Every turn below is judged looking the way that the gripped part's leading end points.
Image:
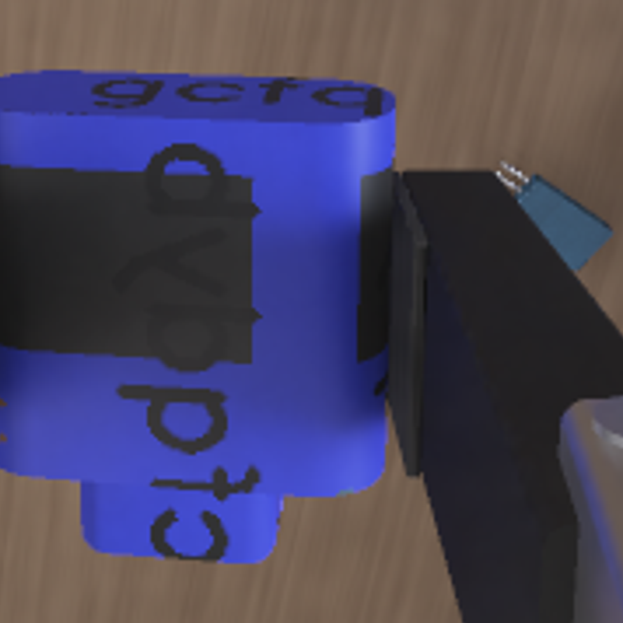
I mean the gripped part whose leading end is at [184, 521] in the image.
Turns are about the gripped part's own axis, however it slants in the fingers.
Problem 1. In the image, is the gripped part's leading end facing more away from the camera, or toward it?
Away
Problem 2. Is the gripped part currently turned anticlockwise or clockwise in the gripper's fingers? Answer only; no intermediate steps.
Clockwise
